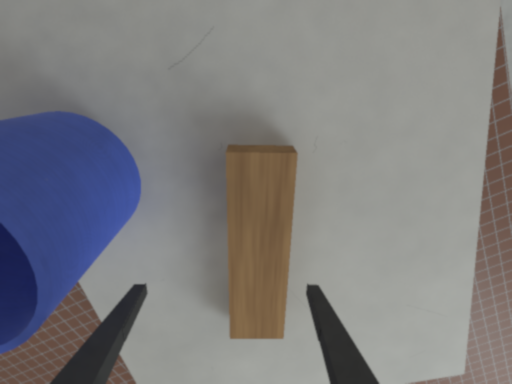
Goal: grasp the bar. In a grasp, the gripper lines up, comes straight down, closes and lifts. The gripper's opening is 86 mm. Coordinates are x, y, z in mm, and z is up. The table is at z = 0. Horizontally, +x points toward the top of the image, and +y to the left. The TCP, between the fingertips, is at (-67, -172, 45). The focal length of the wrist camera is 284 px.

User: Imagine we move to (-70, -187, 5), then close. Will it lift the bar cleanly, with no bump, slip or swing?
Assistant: Yes

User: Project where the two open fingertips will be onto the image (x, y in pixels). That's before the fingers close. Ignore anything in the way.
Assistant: (189, 251) and (317, 252)

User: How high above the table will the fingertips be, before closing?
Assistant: 5 mm
